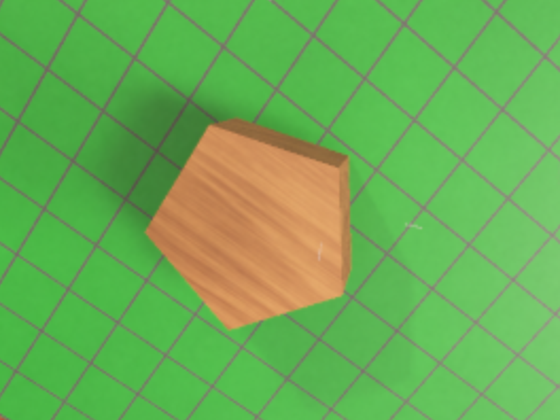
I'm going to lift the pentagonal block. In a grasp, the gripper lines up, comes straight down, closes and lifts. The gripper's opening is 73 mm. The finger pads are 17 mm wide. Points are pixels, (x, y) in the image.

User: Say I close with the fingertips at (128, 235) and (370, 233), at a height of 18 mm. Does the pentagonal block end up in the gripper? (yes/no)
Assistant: yes
